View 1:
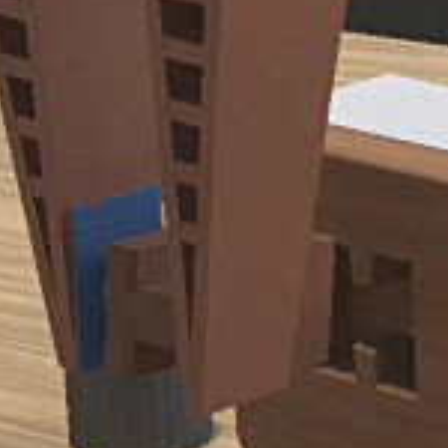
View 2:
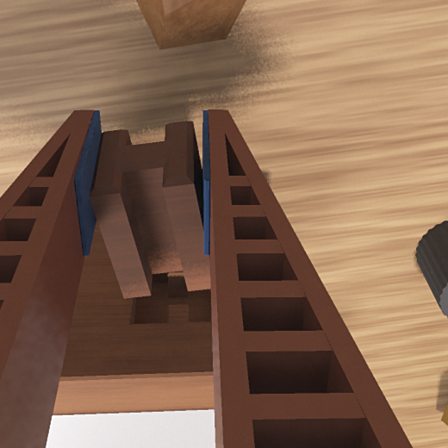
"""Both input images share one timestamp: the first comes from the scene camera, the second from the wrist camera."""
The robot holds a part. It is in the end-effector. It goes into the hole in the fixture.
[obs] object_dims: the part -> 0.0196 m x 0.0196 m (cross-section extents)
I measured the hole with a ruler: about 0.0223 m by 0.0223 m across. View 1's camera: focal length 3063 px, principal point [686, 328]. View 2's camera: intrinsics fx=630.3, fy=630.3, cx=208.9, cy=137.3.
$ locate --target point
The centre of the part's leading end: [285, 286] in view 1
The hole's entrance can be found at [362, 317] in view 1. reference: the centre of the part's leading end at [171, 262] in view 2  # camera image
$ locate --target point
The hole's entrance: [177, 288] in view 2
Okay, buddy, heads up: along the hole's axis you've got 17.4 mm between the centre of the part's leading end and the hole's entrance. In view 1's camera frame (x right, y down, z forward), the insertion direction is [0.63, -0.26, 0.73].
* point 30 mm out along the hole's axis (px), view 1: [224, 367]
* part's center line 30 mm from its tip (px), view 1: [160, 319]
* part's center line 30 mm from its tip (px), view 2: [144, 159]
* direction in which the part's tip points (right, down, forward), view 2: [0.14, 0.79, 0.60]
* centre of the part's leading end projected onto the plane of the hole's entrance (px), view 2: [173, 317]
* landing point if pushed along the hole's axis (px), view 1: [364, 259]
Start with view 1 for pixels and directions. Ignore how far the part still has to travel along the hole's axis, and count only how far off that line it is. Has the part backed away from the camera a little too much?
No
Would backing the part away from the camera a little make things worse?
No
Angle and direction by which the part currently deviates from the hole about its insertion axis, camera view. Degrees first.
2° clockwise
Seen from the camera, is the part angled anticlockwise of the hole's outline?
No
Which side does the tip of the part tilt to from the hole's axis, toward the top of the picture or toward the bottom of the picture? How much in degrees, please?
down, 2 degrees
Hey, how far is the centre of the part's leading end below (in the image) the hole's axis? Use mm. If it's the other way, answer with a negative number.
-8.6
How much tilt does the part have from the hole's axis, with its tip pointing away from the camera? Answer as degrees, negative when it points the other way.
11
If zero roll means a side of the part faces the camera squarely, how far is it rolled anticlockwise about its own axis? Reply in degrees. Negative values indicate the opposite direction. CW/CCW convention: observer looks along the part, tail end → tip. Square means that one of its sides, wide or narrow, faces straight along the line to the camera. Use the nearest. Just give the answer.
-23
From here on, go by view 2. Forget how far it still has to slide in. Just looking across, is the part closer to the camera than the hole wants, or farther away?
closer
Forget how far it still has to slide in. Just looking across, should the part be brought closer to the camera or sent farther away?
farther away
